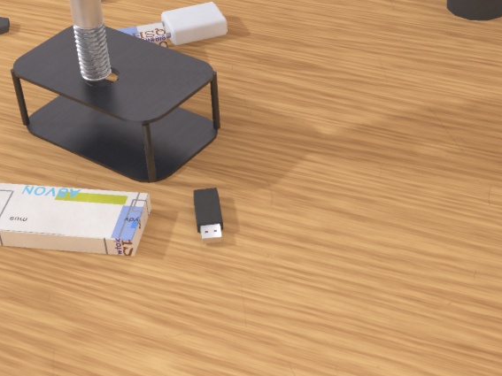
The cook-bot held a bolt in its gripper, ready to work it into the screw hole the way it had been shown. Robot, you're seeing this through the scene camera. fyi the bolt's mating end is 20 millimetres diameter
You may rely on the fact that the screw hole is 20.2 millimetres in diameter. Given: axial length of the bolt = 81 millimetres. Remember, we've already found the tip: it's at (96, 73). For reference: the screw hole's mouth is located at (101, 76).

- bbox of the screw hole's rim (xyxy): [86, 68, 117, 84]
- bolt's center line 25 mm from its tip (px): (91, 40)
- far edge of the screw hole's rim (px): (100, 68)
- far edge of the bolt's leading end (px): (95, 66)
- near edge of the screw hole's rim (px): (103, 84)
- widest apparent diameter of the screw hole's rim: 31 px
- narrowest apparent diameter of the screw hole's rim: 16 px
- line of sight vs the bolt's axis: 58°
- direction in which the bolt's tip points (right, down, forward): [0.03, 0.72, 0.69]
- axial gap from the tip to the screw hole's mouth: 1.3 mm
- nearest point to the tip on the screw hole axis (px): (101, 74)
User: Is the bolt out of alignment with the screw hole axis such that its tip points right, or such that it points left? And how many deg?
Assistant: left, 1°
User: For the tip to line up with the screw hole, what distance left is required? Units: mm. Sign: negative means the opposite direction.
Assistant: -3.3
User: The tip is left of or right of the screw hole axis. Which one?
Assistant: left
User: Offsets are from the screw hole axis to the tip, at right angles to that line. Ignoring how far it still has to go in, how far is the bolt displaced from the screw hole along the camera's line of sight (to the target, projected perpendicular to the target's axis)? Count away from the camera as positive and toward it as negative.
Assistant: +2.6 mm
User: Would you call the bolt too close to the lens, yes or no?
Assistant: No
